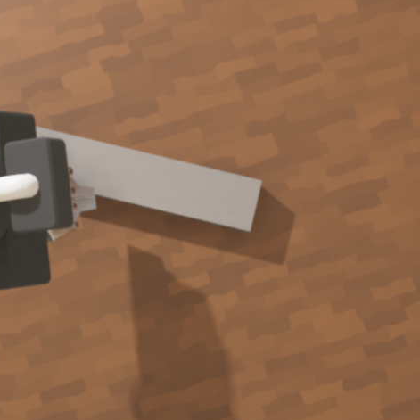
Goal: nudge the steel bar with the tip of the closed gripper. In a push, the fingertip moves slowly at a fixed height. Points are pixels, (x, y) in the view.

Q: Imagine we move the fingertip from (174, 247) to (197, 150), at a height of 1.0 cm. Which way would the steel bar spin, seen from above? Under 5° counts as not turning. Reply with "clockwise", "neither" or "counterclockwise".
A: counterclockwise
